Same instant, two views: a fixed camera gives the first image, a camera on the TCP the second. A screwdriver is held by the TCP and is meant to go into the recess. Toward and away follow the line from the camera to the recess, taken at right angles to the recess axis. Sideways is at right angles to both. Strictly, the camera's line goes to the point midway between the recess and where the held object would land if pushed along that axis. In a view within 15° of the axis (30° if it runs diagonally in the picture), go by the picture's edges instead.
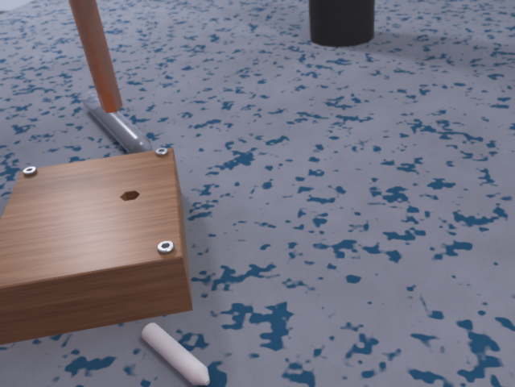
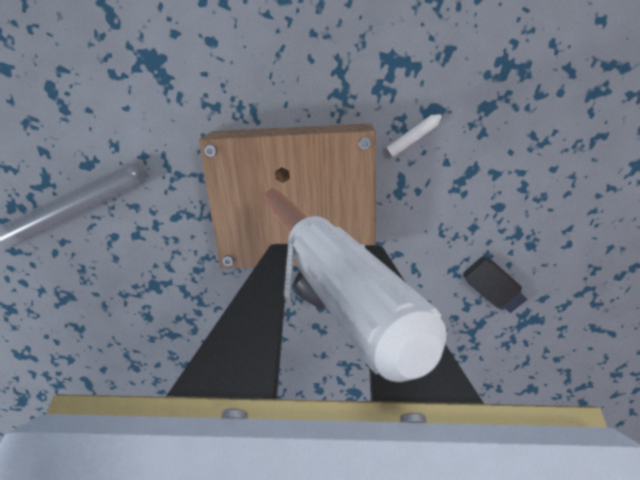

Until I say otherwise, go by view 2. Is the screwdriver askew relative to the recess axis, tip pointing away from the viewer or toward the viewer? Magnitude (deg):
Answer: away, 11 degrees
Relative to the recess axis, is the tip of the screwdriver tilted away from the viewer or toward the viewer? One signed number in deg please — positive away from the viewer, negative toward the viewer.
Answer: +11
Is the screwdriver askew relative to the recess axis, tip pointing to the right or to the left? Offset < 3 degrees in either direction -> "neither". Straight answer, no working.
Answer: left
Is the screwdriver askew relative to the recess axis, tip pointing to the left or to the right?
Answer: left
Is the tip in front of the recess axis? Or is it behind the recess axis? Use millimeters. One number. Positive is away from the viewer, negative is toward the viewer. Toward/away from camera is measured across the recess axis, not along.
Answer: -1.2
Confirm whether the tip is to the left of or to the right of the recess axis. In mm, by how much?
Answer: left, 0.6 mm
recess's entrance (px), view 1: (129, 195)
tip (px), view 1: (112, 107)
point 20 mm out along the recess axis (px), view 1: (119, 153)
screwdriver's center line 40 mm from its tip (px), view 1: (86, 14)
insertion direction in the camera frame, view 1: [0.08, 0.85, 0.53]
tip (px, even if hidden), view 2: (272, 197)
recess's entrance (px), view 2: (282, 175)
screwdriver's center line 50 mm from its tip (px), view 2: (310, 238)
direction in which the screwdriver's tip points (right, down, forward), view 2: [-0.34, -0.35, 0.87]
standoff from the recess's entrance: 39.7 mm
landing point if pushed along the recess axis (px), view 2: (282, 172)
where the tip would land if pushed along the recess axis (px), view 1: (133, 195)
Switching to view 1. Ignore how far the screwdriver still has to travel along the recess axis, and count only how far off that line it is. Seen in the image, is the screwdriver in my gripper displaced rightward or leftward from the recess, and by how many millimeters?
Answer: Rightward, 1.3 mm
